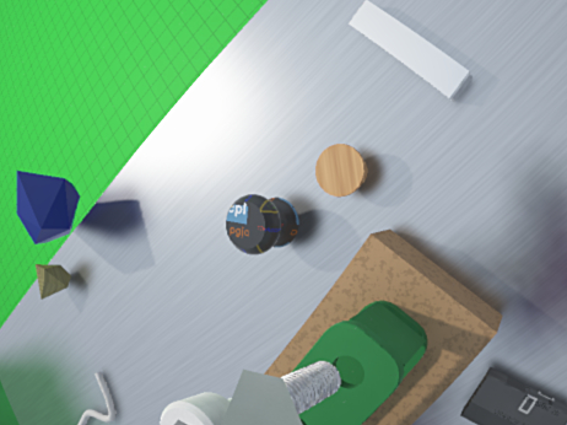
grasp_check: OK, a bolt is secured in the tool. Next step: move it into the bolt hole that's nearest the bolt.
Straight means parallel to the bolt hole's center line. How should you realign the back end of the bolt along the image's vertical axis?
Tilt it down
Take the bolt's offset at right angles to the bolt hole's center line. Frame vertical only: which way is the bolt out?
Toward the top
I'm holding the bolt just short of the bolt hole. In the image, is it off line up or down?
up
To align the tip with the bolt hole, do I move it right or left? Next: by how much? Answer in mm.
2 mm left
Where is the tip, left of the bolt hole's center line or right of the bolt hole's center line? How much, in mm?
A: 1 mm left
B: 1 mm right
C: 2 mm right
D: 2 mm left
C
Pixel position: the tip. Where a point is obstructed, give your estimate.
[324, 378]
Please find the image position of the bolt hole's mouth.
[347, 372]
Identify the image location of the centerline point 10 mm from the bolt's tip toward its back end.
[307, 386]
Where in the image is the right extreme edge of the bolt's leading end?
[340, 381]
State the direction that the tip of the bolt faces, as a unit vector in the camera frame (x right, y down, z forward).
[0.55, 0.20, 0.81]
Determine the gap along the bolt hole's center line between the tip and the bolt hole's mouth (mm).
23
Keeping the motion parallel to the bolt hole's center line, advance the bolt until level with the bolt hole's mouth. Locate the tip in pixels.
[352, 356]
